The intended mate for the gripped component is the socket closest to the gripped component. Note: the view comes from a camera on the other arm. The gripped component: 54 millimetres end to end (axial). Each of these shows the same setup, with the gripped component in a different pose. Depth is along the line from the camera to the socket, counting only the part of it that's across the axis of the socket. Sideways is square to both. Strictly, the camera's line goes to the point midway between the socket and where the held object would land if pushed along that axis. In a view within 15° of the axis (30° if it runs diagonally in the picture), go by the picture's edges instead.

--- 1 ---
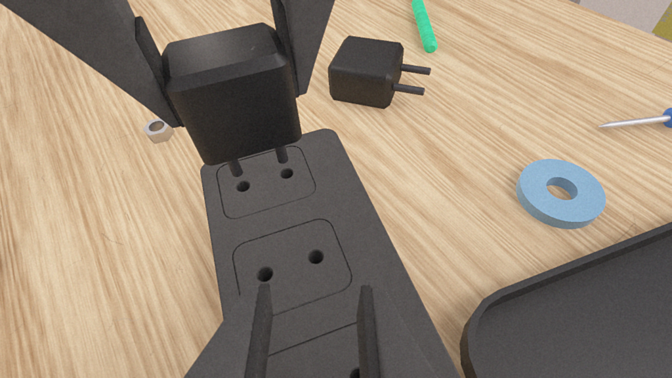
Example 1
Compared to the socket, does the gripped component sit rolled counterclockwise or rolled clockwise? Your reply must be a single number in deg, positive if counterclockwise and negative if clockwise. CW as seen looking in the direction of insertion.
0
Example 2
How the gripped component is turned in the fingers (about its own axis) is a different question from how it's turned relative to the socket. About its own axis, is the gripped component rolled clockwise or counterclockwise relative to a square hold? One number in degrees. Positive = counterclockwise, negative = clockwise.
0
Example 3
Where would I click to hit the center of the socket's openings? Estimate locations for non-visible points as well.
(265, 179)
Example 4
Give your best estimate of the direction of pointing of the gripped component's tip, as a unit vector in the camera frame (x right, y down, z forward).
[0.04, 0.61, 0.79]

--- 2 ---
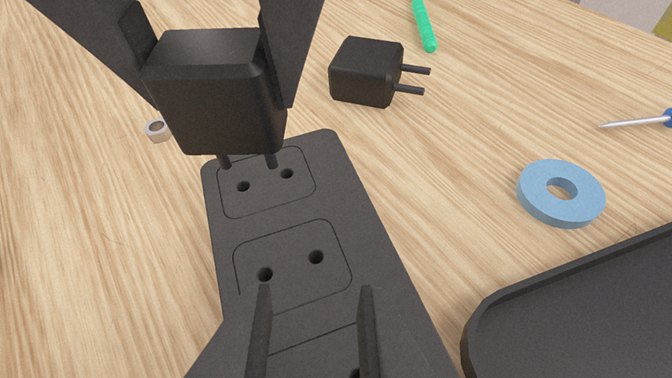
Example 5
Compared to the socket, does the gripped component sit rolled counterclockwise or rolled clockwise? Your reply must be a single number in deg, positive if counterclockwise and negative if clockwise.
-21
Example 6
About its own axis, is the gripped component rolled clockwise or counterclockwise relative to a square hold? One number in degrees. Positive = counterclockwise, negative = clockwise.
0
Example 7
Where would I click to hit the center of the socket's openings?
(265, 179)
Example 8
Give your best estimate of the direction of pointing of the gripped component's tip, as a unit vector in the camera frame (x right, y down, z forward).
[0.04, 0.61, 0.79]
